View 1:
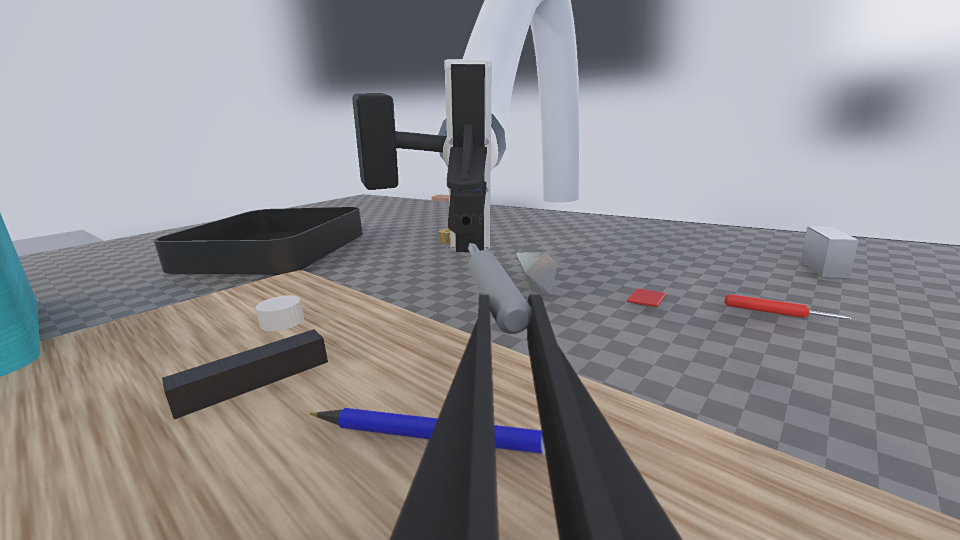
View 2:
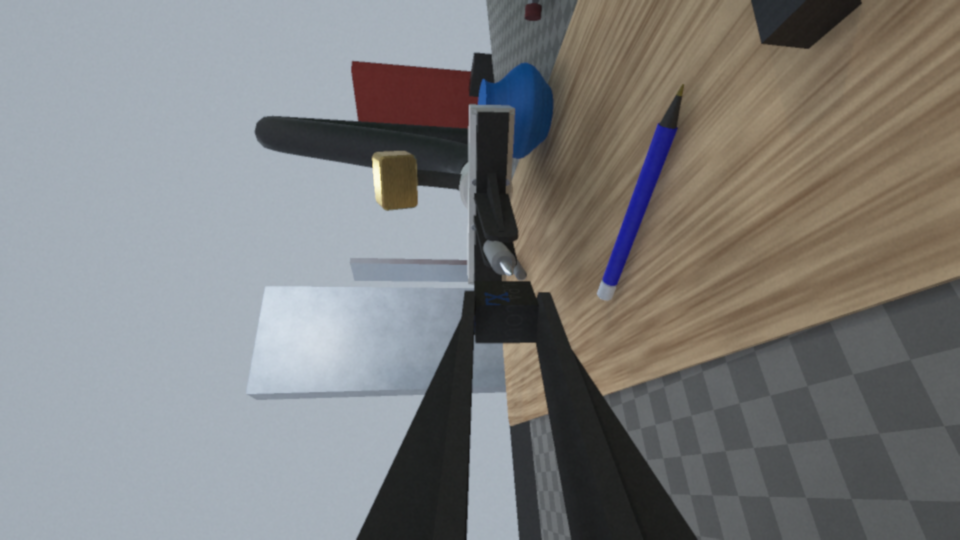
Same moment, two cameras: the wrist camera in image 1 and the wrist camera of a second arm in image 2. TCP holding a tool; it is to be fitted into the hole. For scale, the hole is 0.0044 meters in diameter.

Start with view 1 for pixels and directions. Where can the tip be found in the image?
[469, 243]

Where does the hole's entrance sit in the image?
[466, 220]

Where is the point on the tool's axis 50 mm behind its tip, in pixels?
[498, 290]

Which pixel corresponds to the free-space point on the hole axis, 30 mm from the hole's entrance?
[463, 241]

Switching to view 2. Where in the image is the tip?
[511, 274]

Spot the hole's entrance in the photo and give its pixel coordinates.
[510, 296]

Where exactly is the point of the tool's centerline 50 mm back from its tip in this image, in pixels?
[497, 254]

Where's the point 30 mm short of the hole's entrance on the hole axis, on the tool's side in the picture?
[501, 262]

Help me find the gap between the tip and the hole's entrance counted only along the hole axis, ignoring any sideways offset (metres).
0.0233 m

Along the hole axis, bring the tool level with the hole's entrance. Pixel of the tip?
[519, 302]

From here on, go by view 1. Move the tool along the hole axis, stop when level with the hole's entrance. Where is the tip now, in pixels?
[471, 227]

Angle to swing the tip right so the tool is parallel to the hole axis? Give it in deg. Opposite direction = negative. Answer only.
12

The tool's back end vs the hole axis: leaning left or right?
Right

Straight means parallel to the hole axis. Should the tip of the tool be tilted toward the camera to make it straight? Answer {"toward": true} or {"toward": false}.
{"toward": true}

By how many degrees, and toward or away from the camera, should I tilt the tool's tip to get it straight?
3 degrees, toward the camera.

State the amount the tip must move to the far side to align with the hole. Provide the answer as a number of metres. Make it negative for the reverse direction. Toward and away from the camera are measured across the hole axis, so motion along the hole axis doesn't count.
-0.0032

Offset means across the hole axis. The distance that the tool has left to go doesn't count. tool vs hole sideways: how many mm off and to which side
2.8 mm, right

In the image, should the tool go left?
Yes
